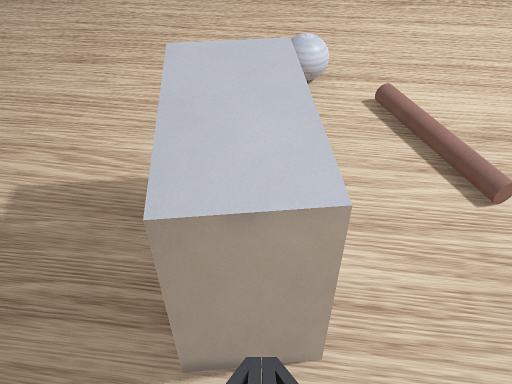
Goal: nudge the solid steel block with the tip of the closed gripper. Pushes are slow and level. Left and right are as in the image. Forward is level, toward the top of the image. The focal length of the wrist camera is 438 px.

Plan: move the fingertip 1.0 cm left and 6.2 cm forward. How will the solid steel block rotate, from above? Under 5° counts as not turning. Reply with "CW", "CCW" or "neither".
neither

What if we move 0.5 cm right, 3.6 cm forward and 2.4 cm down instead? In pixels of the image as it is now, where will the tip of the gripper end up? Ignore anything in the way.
[274, 318]

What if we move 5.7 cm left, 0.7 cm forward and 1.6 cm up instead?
[57, 332]
